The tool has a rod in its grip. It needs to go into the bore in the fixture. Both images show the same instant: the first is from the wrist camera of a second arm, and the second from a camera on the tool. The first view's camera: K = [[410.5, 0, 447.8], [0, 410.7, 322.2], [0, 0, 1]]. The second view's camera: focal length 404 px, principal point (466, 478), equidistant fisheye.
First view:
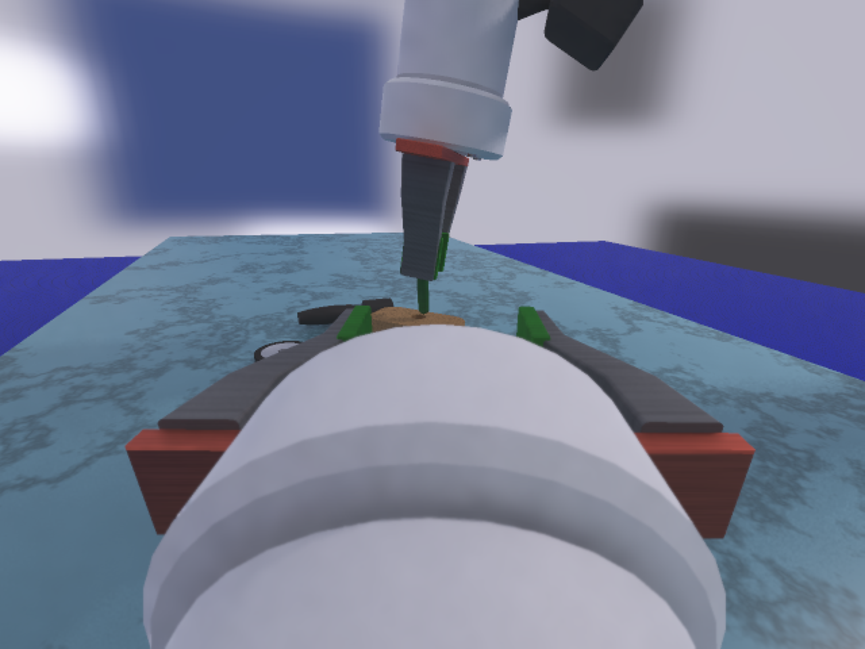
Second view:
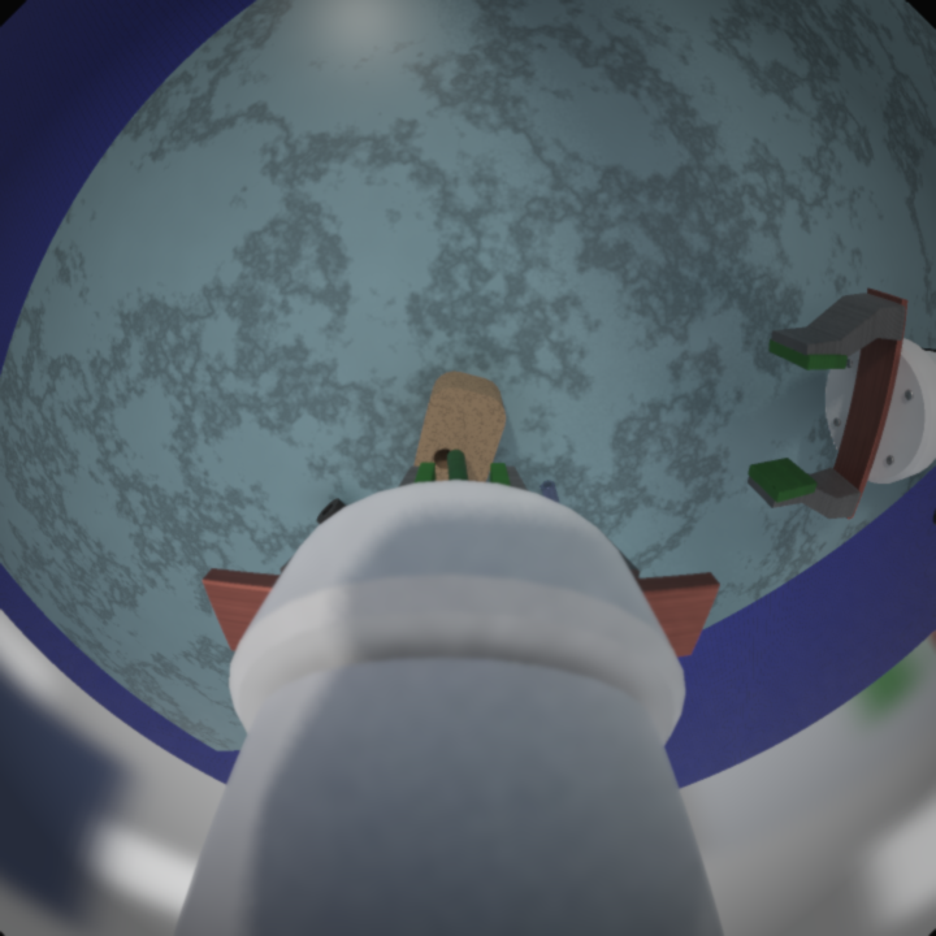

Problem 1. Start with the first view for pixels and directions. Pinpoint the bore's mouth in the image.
(418, 316)
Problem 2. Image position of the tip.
(424, 313)
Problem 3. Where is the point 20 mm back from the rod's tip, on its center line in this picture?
(422, 286)
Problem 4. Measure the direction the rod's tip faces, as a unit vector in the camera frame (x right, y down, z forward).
[0.02, 0.92, 0.40]
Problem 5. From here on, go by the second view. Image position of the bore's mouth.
(444, 459)
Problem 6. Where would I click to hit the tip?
(455, 453)
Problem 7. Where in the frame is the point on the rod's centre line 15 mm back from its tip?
(457, 471)
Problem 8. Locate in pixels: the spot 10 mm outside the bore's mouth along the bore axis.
(443, 470)
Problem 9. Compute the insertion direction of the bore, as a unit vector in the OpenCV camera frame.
[0.00, -0.50, 0.86]
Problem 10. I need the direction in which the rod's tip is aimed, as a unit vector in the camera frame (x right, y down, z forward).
[-0.08, -0.54, 0.84]
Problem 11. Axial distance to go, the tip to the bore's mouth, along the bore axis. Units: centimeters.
0.4 cm
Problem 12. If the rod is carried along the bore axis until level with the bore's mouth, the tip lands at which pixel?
(455, 449)
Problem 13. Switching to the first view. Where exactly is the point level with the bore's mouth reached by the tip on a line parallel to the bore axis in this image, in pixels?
(423, 319)
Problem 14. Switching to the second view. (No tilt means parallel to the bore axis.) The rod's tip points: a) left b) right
a
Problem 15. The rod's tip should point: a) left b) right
b
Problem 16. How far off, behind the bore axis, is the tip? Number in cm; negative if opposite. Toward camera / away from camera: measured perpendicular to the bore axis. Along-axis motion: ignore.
-0.6
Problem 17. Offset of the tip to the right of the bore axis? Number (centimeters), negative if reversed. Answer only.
0.5
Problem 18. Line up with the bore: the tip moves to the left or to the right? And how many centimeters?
Left, 0.5 cm
